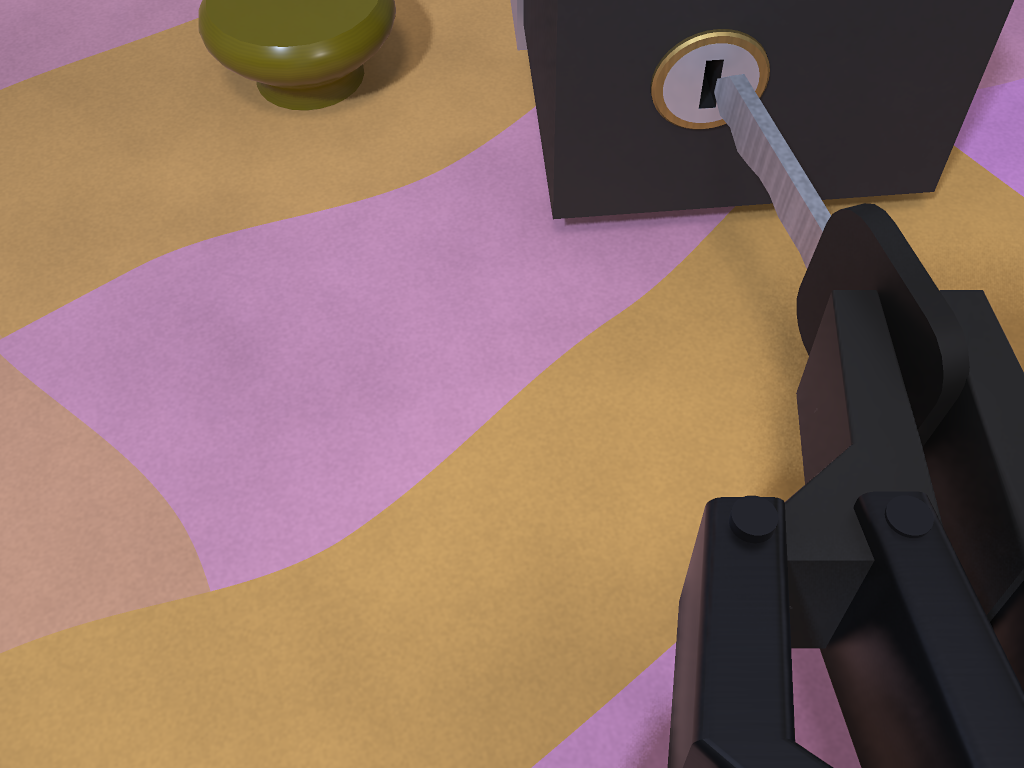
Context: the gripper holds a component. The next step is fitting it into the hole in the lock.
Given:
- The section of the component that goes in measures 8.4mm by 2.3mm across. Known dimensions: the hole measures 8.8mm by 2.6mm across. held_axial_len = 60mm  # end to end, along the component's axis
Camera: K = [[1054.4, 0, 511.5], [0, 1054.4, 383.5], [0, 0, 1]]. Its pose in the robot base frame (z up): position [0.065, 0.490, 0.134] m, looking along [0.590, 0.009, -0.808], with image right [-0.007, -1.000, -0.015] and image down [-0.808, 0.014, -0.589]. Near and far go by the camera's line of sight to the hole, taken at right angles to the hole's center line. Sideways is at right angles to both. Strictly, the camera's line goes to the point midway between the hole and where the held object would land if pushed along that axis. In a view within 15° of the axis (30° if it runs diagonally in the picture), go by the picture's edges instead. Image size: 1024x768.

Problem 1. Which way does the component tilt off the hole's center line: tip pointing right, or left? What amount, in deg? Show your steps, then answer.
Tip at (722, 83)
50 mm back along its center line: (885, 357)
If it were straight, that would be at (807, 351)
The difference has a component of 75.0 px right
At about 8.64 px/mm, that's 75.0 / 8.64 = 8.7 mm
Its back end leans asin(8.7 / 50) = 10° that way, so its tip points left
Final answer: left, 10 deg
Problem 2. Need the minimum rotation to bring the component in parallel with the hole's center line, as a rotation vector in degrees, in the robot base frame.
[0, 5, -13]
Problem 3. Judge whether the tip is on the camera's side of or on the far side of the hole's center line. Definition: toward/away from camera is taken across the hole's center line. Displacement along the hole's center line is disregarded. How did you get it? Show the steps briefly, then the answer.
Tip at (722, 83), hole at (710, 84)
Gap along the axis ≈ 2.3 mm
Pushed straight in, it lands at (719, 74)
Its miss has a component of 6.8 px towards the camera
Scale that way ≈ 5.22 px/mm
Offset = 6.8 / 5.22 = 1.3 mm
Final answer: camera's side
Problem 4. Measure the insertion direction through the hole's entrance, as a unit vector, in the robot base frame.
[1.00, 0.08, 0.00]
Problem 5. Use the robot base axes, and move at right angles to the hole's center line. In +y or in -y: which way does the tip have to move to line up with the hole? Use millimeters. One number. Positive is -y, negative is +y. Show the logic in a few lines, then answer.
Move right ≈ -1.6 mm, along [0.07, -0.93, 0.37]
Move away from the camera ≈ 1.3 mm, along [0.03, -0.36, -0.93]
y: -1.6 × -0.93 + 1.3 × -0.36 = 1.0 mm
Final answer: -1.0
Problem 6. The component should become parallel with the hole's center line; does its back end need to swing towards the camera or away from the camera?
towards
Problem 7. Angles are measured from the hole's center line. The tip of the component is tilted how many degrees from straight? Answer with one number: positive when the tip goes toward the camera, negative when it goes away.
+10°
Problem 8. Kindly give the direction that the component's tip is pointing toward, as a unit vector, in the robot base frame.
[0.95, 0.30, 0.09]
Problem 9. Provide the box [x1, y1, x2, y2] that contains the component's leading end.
[714, 75, 731, 92]
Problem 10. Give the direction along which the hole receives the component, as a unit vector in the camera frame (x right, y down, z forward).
[-0.08, -0.80, 0.59]
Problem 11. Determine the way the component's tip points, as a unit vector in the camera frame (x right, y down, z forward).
[-0.30, -0.82, 0.49]
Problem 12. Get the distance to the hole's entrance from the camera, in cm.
16.6 cm
